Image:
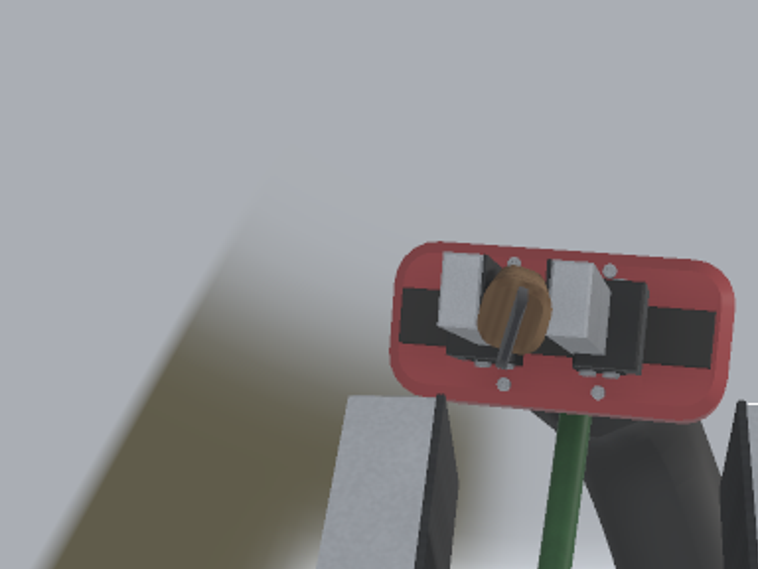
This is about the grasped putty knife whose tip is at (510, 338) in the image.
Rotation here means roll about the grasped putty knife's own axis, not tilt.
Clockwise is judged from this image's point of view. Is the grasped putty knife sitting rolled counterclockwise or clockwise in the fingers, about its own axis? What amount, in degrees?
clockwise, 15°

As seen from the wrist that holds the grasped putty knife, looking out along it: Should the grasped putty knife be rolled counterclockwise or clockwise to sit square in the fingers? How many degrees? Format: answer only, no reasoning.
clockwise, 15°
